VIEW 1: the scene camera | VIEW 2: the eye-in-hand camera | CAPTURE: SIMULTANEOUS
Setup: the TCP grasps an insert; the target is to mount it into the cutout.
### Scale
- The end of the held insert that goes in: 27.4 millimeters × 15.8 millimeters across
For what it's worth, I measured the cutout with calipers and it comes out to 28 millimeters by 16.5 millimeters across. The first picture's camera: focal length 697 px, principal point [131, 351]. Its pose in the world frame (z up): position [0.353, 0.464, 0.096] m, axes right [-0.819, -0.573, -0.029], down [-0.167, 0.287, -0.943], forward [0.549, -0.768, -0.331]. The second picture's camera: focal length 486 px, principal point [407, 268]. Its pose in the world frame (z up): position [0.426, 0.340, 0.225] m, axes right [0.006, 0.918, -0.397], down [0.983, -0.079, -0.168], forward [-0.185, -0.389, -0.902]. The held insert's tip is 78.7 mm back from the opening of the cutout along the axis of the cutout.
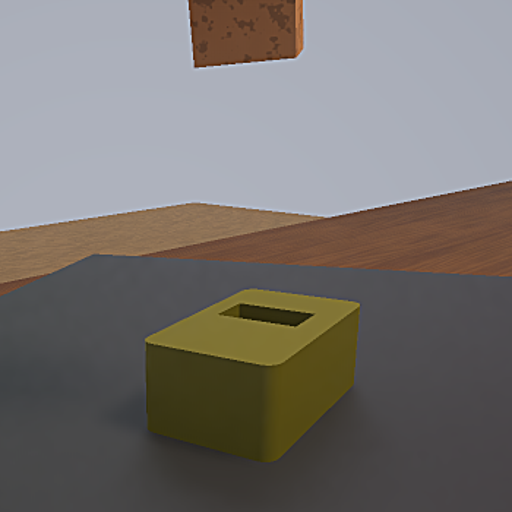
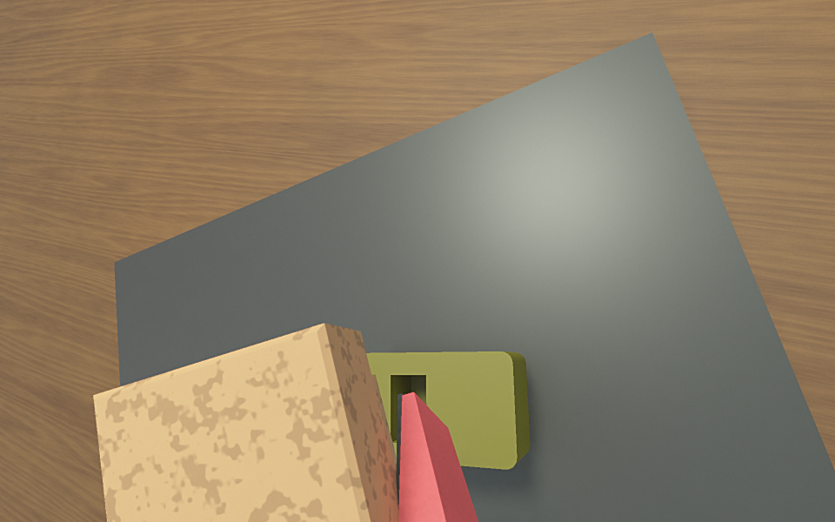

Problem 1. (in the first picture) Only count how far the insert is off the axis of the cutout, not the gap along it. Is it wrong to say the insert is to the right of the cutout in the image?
Yes
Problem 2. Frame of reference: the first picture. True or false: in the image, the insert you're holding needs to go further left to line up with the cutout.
False
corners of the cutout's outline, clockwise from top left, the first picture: [217, 314], [239, 303], [315, 314], [296, 326]
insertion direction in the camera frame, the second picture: [0.40, 0.17, 0.90]
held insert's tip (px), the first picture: [249, 58]
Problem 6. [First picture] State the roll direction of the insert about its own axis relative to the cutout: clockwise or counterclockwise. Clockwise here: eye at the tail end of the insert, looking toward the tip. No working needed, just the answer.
counterclockwise
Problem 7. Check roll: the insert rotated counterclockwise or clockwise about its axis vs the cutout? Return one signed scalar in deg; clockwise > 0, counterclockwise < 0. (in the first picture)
-16
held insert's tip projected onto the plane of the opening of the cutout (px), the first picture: [242, 330]
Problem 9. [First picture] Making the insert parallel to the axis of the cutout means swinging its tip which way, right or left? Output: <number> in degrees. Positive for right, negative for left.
-4
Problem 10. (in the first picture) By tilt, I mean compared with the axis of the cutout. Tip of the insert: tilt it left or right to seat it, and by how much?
Left by 4°
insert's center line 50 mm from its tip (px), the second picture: [269, 476]
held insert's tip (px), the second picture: [360, 434]
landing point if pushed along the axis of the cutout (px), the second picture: [454, 407]
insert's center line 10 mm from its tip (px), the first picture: [247, 18]
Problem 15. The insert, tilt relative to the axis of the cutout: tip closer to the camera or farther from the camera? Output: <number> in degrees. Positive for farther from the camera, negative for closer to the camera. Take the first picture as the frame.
+11
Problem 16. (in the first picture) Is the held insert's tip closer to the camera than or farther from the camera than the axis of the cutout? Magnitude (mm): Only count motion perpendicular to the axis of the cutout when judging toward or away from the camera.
closer, 18.9 mm
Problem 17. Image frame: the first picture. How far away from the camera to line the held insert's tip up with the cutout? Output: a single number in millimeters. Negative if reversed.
+18.9
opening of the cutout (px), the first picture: [266, 314]
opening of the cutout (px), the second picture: [408, 408]
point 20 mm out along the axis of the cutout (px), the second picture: [387, 413]
